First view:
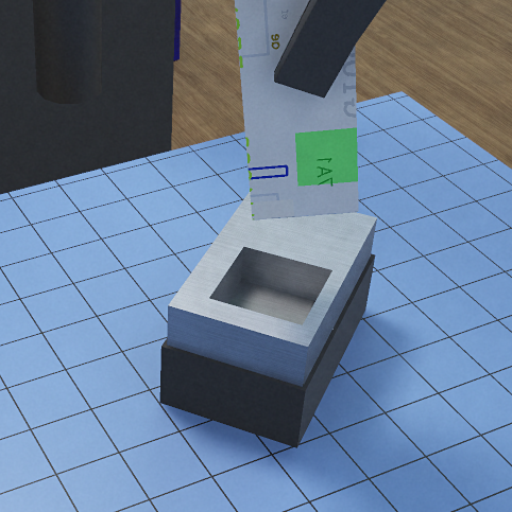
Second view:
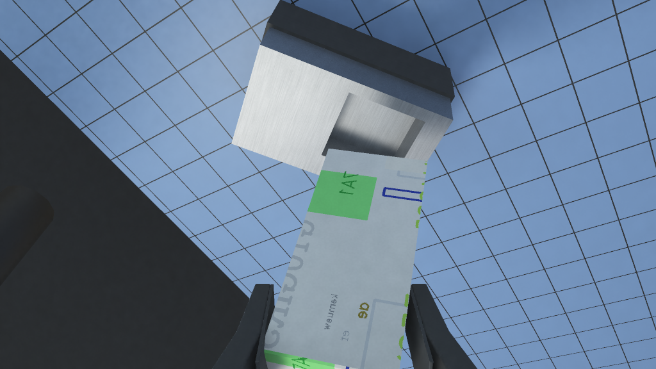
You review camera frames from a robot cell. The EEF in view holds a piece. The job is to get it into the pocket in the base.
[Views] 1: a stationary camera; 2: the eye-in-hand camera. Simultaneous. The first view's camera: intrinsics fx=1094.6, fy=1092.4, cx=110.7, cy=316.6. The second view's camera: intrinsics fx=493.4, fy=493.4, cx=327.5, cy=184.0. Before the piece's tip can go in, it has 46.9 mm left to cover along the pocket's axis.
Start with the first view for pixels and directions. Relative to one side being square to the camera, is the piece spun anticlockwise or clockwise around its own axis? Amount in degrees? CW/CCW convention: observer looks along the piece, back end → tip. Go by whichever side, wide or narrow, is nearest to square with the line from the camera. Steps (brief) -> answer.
Across its tip, its midline runs from x=253, y=197 to x=352, y=189
Square to the camera, that would run from x=253, y=196 to x=352, y=189
So it's rolled about 1° anticlockwise
=> 1° anticlockwise

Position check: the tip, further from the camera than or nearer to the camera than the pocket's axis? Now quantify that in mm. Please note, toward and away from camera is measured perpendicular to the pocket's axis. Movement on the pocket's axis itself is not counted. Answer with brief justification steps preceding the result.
The first view: tip at x=302, y=193, pocket at x=271, y=284
The second view: tip at x=375, y=187, pocket at x=371, y=139
Let g be the gap along the axis, d the offset away from the first view's camera, and s the offset to the right in the first view
s ≈ 7.9 mm
In the first view it looks 35.1 mm out along the axis: 0.79 g + 0.61 d - 0.01 s = 35.1
In the second view it looks 3.6 mm across the axis (right is positive): -1.0 d + 0.06 s = 3.6
Solving: g = 46.9 mm, d = -3.1 mm
=> 3.1 mm nearer

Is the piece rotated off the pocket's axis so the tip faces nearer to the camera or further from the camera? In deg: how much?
6° nearer

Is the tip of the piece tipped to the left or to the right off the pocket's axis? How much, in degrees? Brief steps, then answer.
Tip at x=302, y=193
50 mm back along its center line: x=296, y=66
If it were straight, that would be at x=317, y=72
The difference has a component of 21.7 px to the left
At about 2.9 px/mm, that's 21.7 / 2.9 = 7.5 mm
Its back end leans asin(7.5 / 50) = 9° that way, so its tip points to the right
=> 9° right

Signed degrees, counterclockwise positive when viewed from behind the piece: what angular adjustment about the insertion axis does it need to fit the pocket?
-21

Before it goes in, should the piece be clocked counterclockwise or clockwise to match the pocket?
clockwise
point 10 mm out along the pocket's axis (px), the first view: x=273, y=264
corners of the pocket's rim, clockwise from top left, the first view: x=243, y=246, x=332, y=270, x=302, y=325, x=209, y=298
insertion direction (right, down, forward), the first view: [0.01, 0.77, 0.64]
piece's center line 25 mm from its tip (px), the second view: x=365, y=235
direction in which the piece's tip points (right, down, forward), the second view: [0.23, -0.72, 0.66]
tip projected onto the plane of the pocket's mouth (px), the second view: x=380, y=126
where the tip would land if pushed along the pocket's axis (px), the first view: x=290, y=291

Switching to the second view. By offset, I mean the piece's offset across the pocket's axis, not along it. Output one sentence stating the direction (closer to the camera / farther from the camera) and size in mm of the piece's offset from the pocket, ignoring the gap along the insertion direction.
The piece is 7.7 mm closer to the camera.

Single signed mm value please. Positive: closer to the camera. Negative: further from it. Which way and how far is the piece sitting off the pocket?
7.7

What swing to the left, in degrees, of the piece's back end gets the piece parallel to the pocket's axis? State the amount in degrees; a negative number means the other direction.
-6
